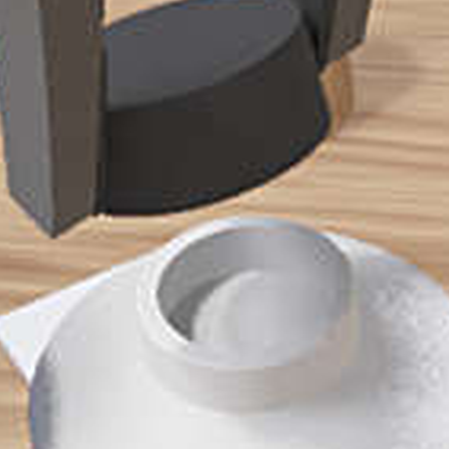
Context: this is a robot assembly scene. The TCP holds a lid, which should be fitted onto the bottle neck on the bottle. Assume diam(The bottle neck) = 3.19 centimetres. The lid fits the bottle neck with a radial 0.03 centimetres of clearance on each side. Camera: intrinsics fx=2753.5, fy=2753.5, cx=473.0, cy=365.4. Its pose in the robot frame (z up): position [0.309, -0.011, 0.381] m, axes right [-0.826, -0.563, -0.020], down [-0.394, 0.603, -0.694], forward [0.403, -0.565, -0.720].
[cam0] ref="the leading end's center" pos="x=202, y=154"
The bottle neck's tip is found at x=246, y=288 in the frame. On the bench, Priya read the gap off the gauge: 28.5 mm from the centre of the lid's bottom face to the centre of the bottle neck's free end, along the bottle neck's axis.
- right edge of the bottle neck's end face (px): x=351, y=276
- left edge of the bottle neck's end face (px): x=140, y=299
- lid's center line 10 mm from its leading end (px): x=181, y=88
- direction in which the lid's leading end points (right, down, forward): [0.25, 0.85, 0.46]
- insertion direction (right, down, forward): [0.02, 0.69, 0.72]
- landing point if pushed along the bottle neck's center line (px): x=220, y=302
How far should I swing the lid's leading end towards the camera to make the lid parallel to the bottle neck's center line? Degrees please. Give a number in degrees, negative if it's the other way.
-19
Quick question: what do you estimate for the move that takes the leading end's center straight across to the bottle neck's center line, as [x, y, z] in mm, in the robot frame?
[-1.3, -4.4, 0.0]
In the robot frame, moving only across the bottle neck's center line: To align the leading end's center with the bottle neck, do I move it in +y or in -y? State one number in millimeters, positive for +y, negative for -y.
-4
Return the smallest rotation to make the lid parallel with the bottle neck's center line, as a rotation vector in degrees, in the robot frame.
[-7, -21, 0]
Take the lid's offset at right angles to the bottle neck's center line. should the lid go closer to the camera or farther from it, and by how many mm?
farther from the camera, 2 mm
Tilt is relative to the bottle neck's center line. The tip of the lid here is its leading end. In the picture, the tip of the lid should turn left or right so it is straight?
left
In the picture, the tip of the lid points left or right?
right
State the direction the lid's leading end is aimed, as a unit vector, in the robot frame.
[-0.35, 0.11, -0.93]
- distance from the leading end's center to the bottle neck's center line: 5 mm
